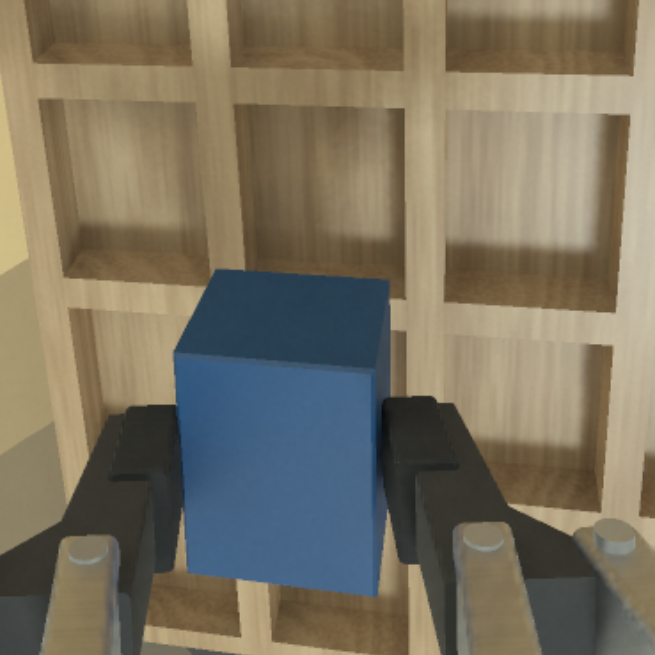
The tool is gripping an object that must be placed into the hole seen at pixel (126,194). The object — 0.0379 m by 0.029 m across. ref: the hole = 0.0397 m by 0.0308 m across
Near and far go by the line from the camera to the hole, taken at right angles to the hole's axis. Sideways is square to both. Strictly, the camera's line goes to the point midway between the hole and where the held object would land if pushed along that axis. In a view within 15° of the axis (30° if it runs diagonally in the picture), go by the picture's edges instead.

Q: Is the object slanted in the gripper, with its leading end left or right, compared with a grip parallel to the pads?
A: Right
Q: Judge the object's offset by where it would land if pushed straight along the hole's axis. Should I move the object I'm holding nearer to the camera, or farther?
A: I should move it nearer.
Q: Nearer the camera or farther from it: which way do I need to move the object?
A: Nearer the camera.
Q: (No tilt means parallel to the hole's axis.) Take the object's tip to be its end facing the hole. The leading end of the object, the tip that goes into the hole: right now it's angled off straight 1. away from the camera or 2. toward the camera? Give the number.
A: 1
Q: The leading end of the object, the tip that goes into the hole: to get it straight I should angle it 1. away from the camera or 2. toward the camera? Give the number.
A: 2
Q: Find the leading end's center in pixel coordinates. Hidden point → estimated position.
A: (304, 373)
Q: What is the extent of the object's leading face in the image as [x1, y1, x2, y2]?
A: [220, 270, 388, 475]
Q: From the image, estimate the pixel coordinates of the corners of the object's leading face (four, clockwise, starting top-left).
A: (220, 270), (386, 280), (388, 475), (229, 459)
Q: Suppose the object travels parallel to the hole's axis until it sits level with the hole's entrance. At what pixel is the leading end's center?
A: (323, 290)
